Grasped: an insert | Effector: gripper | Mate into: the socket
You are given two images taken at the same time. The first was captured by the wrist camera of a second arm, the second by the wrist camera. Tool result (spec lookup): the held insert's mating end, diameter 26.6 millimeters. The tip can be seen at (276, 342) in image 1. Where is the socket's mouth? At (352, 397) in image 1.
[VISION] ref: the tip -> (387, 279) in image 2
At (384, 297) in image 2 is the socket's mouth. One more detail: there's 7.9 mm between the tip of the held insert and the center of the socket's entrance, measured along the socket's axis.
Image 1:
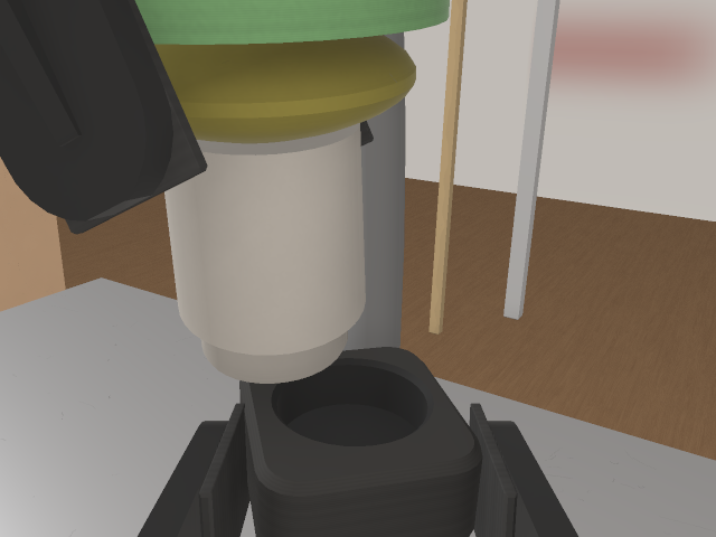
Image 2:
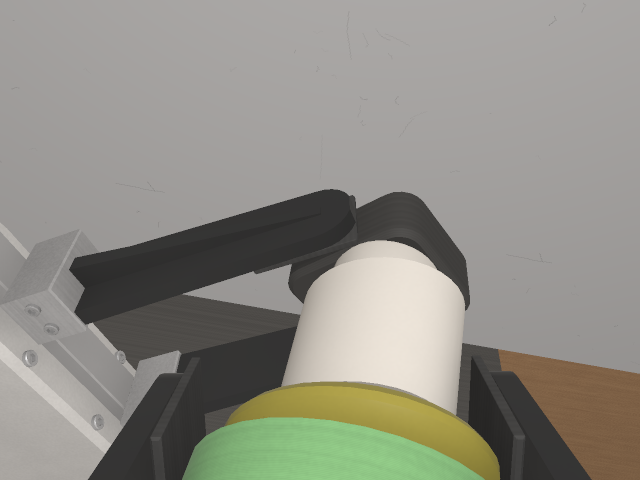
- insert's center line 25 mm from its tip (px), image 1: (266, 216)
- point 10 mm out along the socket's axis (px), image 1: (354, 348)
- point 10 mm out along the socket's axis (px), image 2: (383, 325)
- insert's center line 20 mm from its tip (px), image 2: (375, 343)
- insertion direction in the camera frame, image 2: [0.10, -0.68, 0.73]
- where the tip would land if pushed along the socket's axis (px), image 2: (387, 256)
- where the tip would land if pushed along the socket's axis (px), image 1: (276, 379)
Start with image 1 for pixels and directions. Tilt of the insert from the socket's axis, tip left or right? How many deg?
3° right
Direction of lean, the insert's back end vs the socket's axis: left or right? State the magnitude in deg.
3° left
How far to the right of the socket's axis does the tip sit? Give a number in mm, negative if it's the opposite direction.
-14.1
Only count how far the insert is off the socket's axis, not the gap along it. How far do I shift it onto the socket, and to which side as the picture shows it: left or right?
14.1 mm to the right
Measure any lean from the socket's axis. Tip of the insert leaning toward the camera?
No
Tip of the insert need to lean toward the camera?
Yes
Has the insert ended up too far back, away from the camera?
Yes
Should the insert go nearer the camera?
Yes
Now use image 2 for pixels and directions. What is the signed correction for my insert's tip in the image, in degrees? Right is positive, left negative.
-6°
